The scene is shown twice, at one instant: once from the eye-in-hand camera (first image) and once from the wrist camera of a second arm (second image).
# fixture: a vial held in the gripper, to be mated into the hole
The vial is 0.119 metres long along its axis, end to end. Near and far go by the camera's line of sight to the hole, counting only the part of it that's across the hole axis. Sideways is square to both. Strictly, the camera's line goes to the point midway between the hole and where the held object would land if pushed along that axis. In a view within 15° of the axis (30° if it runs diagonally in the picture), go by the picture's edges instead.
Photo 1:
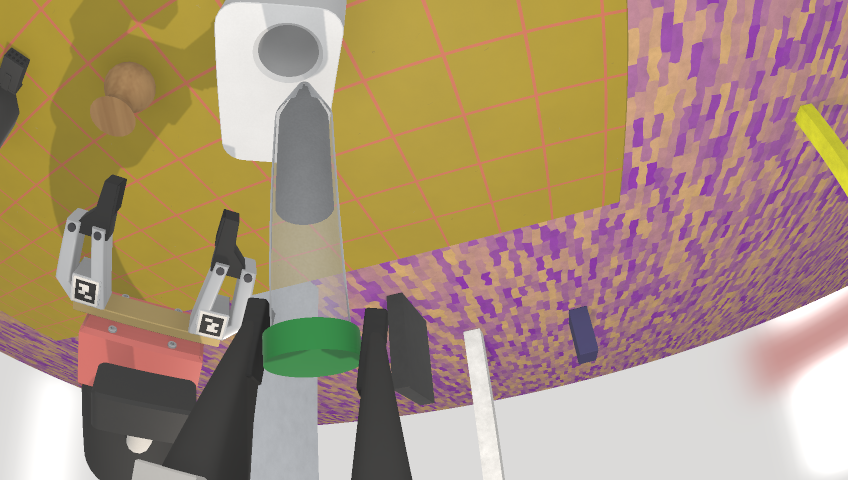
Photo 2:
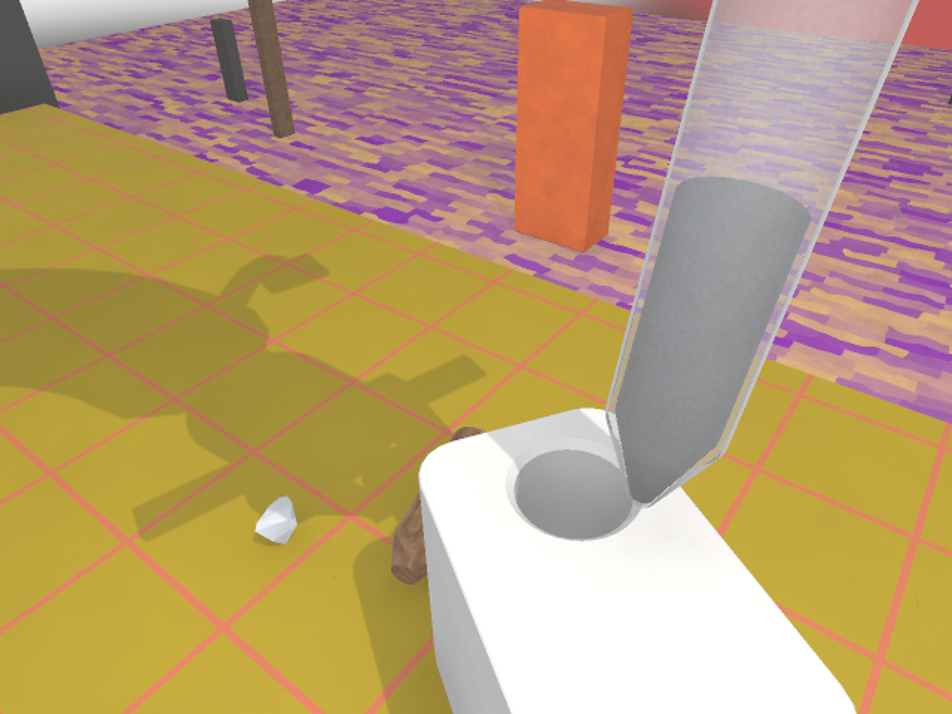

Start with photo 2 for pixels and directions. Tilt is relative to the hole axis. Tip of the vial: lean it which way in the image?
Right
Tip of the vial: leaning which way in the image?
Left
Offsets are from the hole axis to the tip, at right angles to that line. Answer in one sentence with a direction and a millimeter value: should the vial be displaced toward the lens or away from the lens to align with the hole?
It should be displaced 5.1 mm away from the lens.
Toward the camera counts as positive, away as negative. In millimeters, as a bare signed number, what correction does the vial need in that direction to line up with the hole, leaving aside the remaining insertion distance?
-5.1
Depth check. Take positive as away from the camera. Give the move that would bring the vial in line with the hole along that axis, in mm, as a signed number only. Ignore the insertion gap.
+5.1
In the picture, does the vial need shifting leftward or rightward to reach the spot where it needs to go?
It needs shifting leftward.
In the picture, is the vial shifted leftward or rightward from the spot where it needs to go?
It's shifted rightward.
